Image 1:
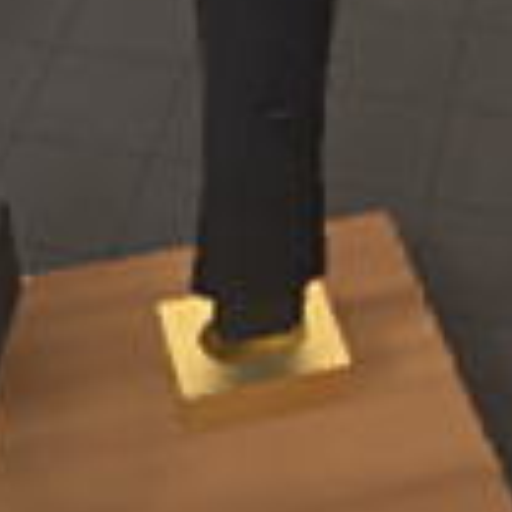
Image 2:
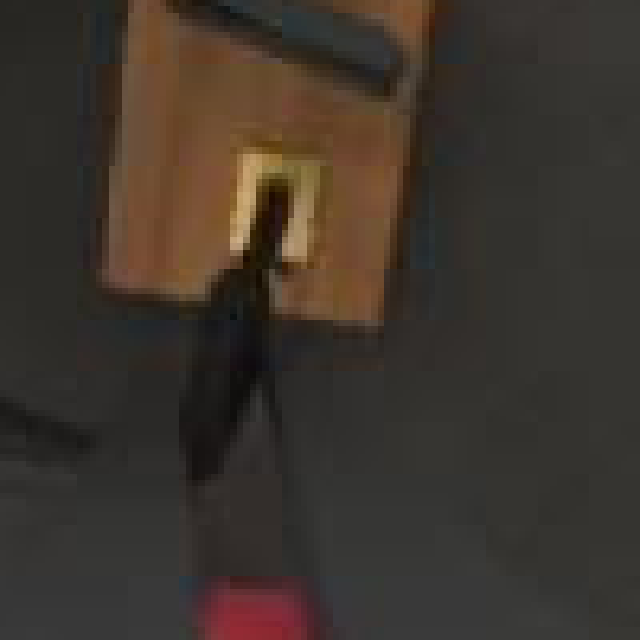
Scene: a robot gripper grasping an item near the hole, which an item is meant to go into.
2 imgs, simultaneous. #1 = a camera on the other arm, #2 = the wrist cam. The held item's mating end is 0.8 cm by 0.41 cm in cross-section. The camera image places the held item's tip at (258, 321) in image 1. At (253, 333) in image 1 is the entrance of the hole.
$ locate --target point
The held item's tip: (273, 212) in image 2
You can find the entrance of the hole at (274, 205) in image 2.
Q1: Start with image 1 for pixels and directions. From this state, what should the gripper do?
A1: It's lined up and straight, so push it straight in.
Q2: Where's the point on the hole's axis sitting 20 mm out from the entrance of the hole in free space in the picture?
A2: (255, 163)
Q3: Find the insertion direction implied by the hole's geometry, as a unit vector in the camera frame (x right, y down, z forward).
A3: [-0.07, 0.73, 0.68]
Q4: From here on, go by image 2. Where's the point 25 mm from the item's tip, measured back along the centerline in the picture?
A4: (252, 277)
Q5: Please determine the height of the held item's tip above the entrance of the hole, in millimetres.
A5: 1
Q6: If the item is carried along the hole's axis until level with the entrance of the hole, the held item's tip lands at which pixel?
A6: (274, 209)
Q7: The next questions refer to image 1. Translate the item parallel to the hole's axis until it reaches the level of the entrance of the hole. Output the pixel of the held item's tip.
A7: (258, 332)
